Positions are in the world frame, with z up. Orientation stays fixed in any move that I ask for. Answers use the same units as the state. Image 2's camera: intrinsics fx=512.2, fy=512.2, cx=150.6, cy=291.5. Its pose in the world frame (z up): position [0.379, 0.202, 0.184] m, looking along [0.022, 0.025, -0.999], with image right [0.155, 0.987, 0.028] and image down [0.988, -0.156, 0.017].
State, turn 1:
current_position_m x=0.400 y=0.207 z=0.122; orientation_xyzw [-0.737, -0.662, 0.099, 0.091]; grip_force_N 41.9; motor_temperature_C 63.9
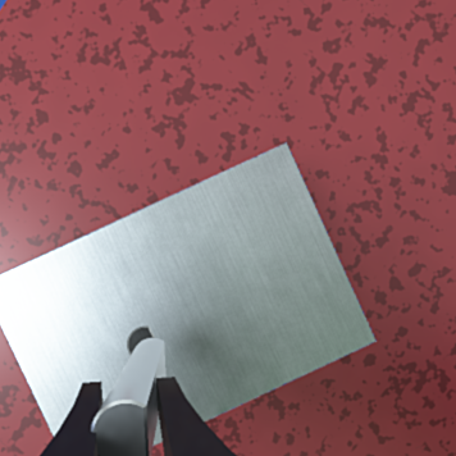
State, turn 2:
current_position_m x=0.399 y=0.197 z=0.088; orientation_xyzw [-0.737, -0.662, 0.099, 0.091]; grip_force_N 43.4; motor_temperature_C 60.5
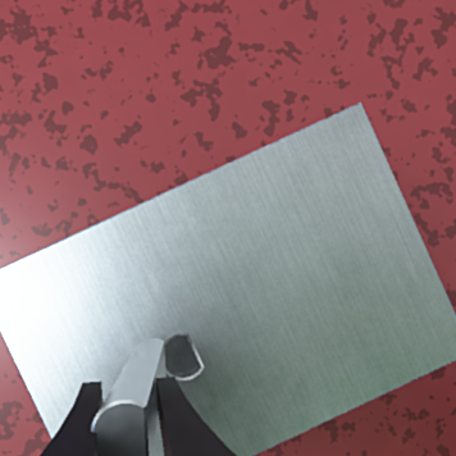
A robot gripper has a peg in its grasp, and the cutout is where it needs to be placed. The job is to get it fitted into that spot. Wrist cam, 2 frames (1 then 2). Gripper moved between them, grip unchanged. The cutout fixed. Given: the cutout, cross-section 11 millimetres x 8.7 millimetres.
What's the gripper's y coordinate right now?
0.197 m

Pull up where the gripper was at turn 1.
x=0.400 y=0.207 z=0.122

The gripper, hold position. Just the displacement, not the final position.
x=0.000 y=0.000 z=0.000
